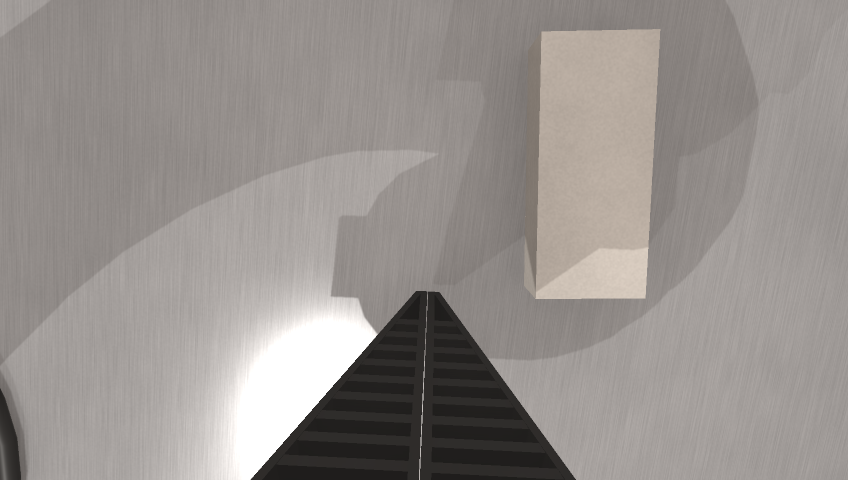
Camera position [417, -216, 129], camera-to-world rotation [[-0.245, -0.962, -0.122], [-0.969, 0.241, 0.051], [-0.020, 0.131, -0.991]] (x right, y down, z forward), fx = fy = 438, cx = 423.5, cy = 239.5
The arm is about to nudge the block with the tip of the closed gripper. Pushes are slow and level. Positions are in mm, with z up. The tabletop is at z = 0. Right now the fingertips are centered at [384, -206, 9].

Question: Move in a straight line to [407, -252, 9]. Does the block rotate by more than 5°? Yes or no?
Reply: Yes
